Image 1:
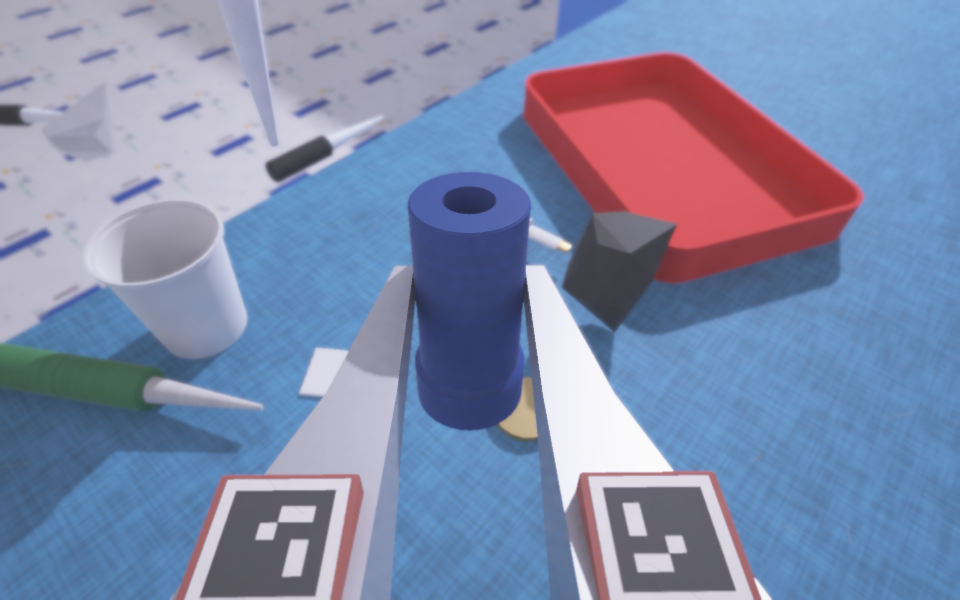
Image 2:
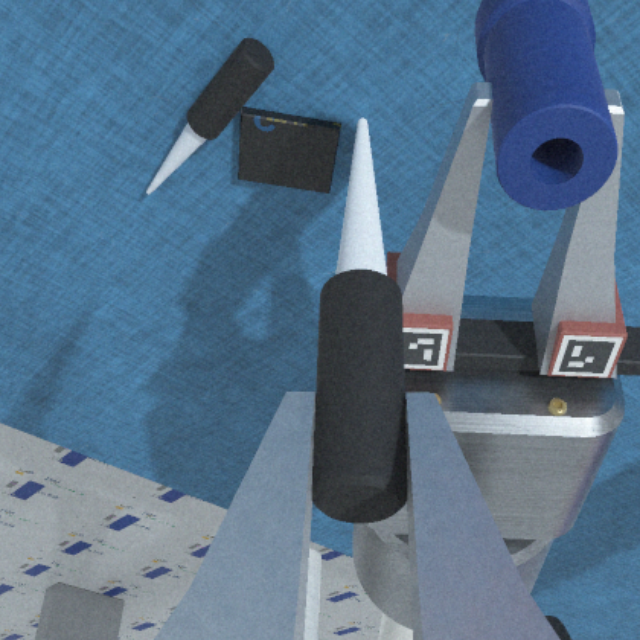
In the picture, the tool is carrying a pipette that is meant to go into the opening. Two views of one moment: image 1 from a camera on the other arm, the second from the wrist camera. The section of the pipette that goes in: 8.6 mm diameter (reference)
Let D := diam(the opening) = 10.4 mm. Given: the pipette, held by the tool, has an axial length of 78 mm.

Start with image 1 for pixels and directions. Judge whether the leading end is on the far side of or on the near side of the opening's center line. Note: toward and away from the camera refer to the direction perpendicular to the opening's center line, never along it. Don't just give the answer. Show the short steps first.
Image 1: leading end at (274, 144), opening at (469, 199)
Image 2: leading end at (362, 122), opening at (556, 161)
Let g be the gap along the axis, d the offset away from image 1's camera, and s the offset to the right in image 1
s ≈ -35.3 mm
In image 1 it looks 10.6 mm out along the axis: 0.87 g + 0.49 d + 0.1 s = 10.6
In image 2 it looks -15.2 mm out along the axis: 0.58 g - 0.81 d + 0.14 s = -15.2
Solving: g = 6.5 mm, d = 17.3 mm
So: Far side
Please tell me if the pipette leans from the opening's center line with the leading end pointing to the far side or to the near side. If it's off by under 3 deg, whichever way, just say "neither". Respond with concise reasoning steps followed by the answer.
Leading end at (274, 144)
20 mm back along its center line: (247, 37)
If it were straight, that would be at (247, 34)
The difference has a component of 3.4 px to the near side
At about 1.75 px/mm, that's 3.4 / 1.75 = 1.9 mm
Its back end leans asin(1.9 / 20) = 5° that way, so its leading end points to the far side
So: Far side
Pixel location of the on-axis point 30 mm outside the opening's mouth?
(468, 28)
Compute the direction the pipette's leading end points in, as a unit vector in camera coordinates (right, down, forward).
[-0.04, 0.70, 0.72]
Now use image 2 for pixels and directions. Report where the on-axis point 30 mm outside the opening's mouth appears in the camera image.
(575, 264)
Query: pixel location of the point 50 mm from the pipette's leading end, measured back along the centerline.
(360, 340)
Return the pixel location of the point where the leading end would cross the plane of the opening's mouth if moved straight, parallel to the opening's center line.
(363, 102)
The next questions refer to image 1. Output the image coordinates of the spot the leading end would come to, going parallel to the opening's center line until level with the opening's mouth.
(281, 174)
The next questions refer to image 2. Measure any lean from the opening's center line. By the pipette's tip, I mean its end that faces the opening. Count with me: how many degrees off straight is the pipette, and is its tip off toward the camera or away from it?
6 degrees, toward the camera.
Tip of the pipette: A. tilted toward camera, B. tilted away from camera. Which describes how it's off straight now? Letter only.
A
